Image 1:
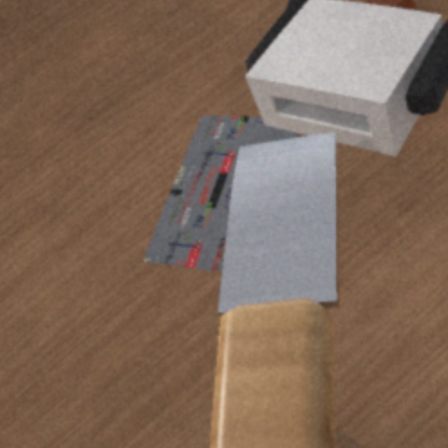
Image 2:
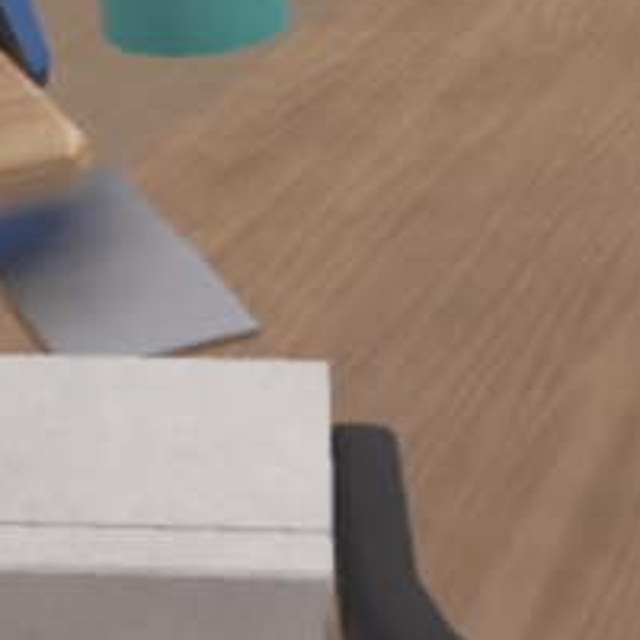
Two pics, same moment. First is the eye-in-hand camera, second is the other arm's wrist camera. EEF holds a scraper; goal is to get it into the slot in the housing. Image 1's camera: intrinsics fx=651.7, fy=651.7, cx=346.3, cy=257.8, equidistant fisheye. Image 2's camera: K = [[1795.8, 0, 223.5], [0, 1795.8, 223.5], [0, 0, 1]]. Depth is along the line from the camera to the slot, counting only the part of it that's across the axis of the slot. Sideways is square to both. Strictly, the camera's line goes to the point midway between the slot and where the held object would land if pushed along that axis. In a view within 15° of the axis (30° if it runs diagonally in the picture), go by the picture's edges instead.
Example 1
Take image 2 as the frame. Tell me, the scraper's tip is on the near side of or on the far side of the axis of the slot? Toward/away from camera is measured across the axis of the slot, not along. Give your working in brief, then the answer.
Image 2: leading end at (167, 355), slot at (142, 430)
Image 1: leading end at (287, 141), slot at (319, 115)
Let g be the gap along the axis, d the offset away from image 2's camera, and s the offset to the right in image 2
s ≈ 1.0 mm
In image 2 it looks 6.0 mm out along the axis: 0.55 g - 0.83 d + 0.01 s = 6.0
In image 1 it looks 6.6 mm out along the axis: 0.83 g + 0.41 d + 0.39 s = 6.6
Solving: g = 8.3 mm, d = -1.7 mm
=> Near side
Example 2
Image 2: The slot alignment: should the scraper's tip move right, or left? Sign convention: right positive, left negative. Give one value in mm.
-1.0
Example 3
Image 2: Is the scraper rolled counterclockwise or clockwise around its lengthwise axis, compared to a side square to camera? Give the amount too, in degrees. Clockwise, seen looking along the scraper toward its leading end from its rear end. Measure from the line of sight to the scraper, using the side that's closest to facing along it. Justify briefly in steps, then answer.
Across its leading end, its midline runs from (69, 379) to (259, 332)
Square to the camera, that would run from (87, 424) to (245, 288)
So it's rolled about 33° counterclockwise
=> Counterclockwise, 33 degrees
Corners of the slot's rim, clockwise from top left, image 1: (271, 97), (365, 116), (369, 134), (277, 113)
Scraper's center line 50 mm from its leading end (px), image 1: (272, 433)
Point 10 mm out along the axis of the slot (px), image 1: (291, 156)
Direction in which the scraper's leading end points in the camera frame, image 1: [-0.02, -0.82, 0.57]
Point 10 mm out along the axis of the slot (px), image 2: (152, 361)
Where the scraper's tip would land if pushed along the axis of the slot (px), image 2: (159, 413)
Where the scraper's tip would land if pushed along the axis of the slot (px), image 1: (311, 107)
